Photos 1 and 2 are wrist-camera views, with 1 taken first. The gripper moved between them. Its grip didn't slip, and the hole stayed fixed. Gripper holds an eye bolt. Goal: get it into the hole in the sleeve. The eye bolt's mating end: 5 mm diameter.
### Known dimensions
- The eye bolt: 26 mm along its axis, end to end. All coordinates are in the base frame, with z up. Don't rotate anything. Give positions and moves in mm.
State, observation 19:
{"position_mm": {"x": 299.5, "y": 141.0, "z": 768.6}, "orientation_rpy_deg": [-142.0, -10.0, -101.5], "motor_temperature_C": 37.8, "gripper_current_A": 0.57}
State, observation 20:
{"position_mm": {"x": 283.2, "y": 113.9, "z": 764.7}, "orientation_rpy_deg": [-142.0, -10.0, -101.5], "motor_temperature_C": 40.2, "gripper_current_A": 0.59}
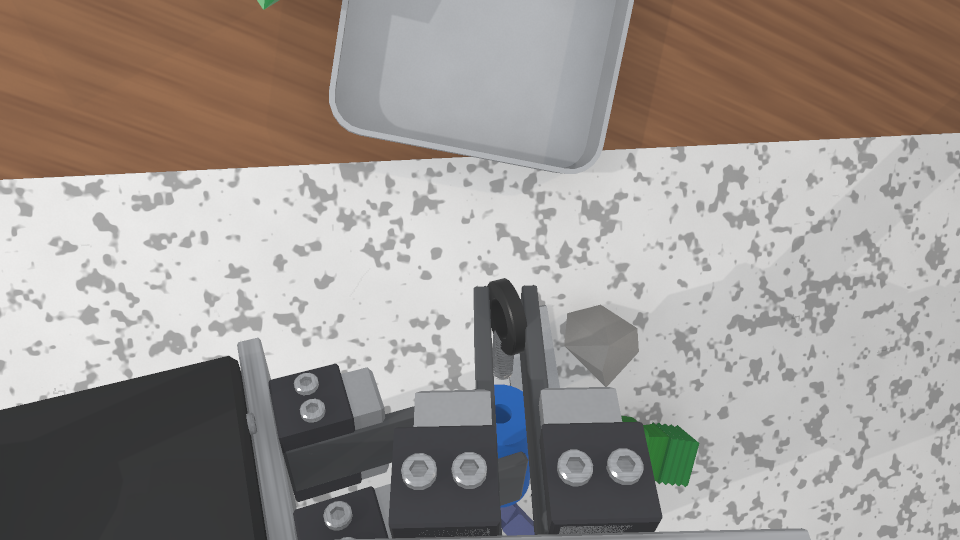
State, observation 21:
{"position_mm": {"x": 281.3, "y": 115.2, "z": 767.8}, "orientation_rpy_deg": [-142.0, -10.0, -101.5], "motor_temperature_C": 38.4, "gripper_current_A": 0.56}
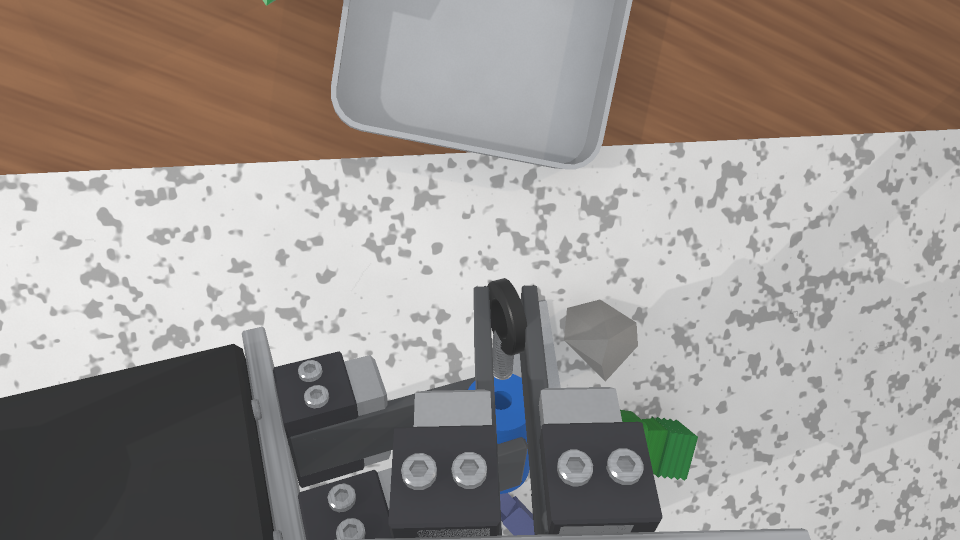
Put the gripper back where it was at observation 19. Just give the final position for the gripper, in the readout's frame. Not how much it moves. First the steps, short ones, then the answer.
Now at {"x": 281.3, "y": 115.2, "z": 767.8}
Move by {"x": 18.2, "y": 25.8, "z": 0.8}
x: 281.3 + 18.2 = 299.5
y: 115.2 + 25.8 = 141.0
z: 767.8 + 0.8 = 768.6
Answer: {"x": 299.5, "y": 141.0, "z": 768.6}

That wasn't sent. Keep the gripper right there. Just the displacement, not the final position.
{"x": 0.0, "y": 0.0, "z": 0.0}
